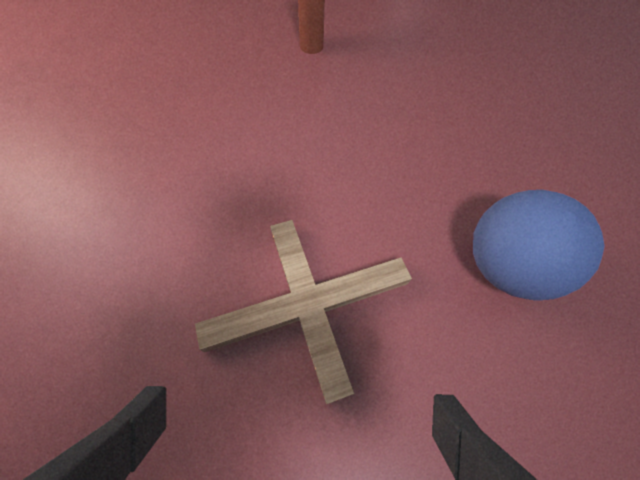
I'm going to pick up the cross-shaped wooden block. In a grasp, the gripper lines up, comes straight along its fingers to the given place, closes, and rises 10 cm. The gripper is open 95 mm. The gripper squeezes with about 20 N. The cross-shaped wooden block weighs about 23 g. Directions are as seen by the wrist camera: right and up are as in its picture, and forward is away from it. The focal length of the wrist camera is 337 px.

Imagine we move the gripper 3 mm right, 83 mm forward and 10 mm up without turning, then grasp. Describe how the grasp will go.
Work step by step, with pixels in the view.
Open fingertips: (234, 322) and (391, 326)
Their height above the table: 10 mm
Way in: a finger hits the cross-shaped wooden block at (221, 336).
Answer: A finger hits the cross-shaped wooden block on the way in.
